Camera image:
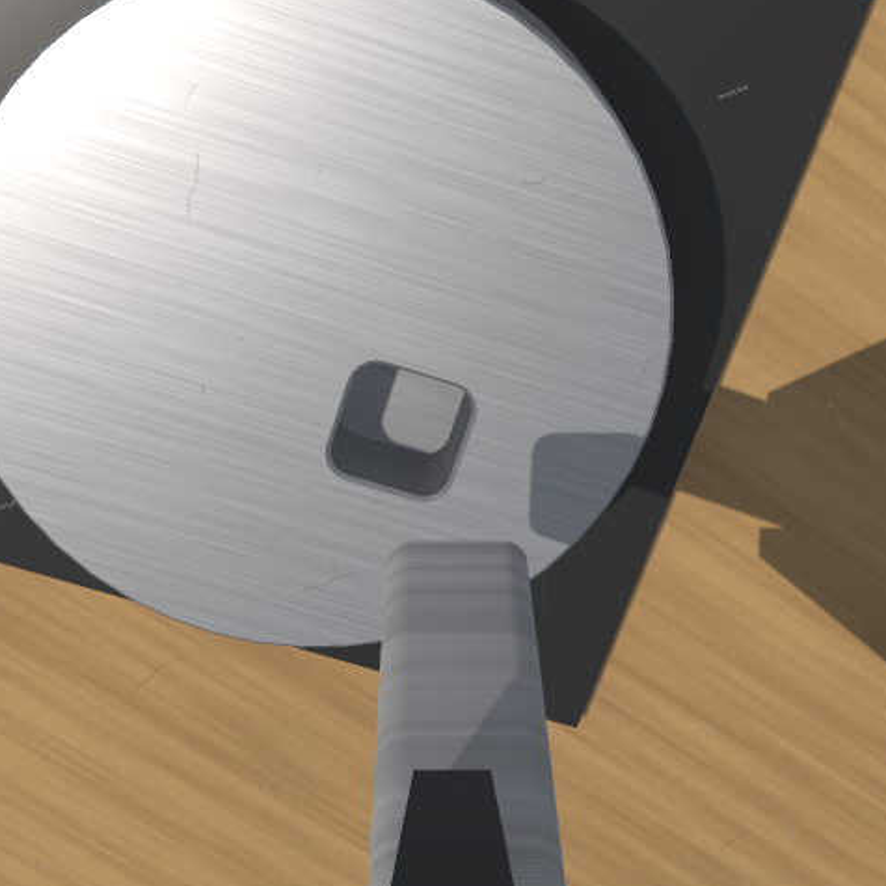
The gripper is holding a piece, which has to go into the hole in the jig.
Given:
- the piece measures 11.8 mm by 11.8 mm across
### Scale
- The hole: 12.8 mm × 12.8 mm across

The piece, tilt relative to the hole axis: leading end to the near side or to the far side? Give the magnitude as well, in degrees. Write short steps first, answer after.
Leading end at (456, 602)
20 mm back along its center line: (461, 750)
If it were straight, that would be at (458, 736)
The difference has a component of 14.7 px to the far side
At about 12.18 px/mm, that's 14.7 / 12.18 = 1.2 mm
Its rear end leans asin(1.2 / 20) = 3° that way, so its leading end points to the near side
=> 3° to the near side

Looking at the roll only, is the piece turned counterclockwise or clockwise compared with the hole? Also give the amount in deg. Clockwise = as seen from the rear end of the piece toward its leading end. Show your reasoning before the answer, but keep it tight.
Across its leading end, its midline runs from (386, 603) to (526, 602)
Matched to the hole, that would run from (389, 583) to (522, 621)
So it's rolled about 18° counterclockwise
=> 18° counterclockwise

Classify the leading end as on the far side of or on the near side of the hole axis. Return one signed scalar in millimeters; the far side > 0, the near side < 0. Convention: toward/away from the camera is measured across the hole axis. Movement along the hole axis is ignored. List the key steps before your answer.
Leading end at (456, 602), hole at (400, 432)
Gap along the axis ≈ 31.7 mm
Pushed straight in, it lands at (454, 457)
Its miss has a component of 23.3 px to the far side
Scale that way ≈ 8.97 px/mm
Offset = 23.3 / 8.97 = 2.6 mm
=> 2.6

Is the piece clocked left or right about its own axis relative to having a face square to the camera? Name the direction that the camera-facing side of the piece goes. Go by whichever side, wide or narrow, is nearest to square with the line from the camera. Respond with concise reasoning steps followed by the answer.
Across its leading end, its midline runs from (386, 603) to (526, 602)
Square to the camera, that would run from (386, 604) to (526, 600)
So it's rolled about 2° right
=> right

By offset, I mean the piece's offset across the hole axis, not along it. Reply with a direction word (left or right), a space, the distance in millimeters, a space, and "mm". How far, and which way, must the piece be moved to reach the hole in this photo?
left 5.6 mm

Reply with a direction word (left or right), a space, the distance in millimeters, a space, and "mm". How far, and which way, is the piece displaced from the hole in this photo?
right 5.6 mm
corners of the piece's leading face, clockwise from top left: (385, 541), (528, 540), (525, 661), (387, 662)
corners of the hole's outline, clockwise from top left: (359, 358), (479, 395), (440, 504), (323, 469)
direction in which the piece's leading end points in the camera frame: [-0.01, -0.36, 0.93]
